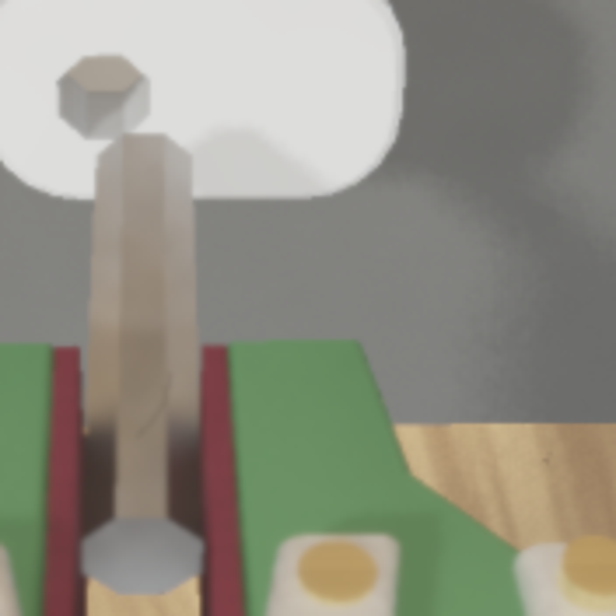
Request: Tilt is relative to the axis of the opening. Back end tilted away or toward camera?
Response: away
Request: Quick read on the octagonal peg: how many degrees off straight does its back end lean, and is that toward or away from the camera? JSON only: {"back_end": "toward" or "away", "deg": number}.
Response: {"back_end": "away", "deg": 12}
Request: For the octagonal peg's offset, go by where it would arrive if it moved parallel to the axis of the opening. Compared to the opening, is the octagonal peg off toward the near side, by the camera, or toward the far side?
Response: Toward the far side, 2.5 mm.
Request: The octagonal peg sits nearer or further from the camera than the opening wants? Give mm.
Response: Further, 2.5 mm.
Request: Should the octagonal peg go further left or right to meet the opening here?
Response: left
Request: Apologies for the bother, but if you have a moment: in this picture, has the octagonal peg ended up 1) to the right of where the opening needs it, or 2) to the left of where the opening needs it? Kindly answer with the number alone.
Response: 1
